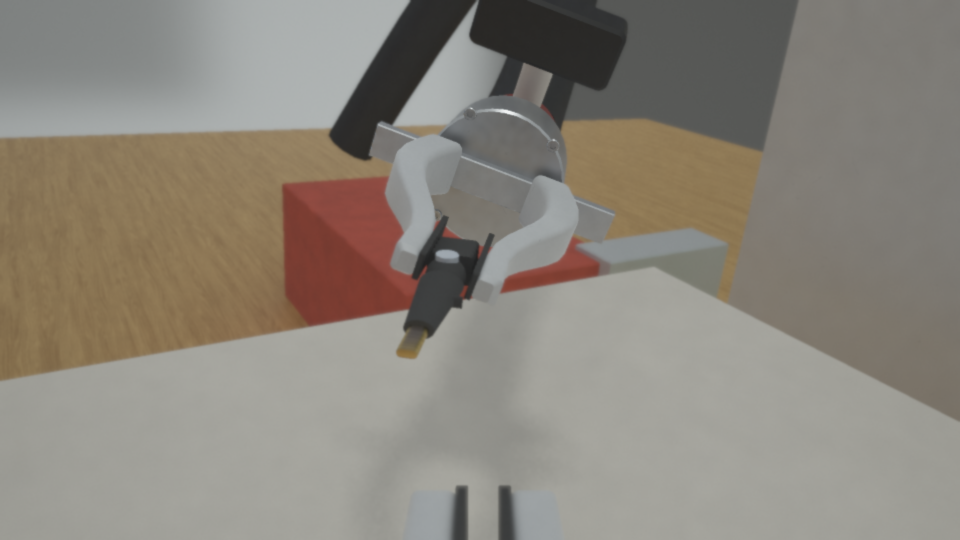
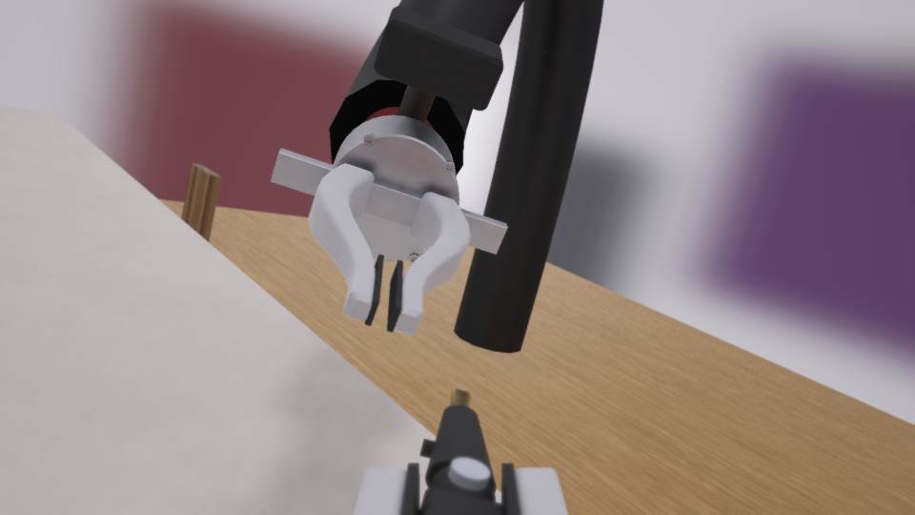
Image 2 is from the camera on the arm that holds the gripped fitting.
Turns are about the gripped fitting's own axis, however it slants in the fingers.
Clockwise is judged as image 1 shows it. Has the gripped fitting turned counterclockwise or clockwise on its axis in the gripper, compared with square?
counterclockwise
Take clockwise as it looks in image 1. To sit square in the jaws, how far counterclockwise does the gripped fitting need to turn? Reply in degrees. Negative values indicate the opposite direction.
-15
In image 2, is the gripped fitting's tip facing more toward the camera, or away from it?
away
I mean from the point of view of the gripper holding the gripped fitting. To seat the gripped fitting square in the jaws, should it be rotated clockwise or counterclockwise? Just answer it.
counterclockwise
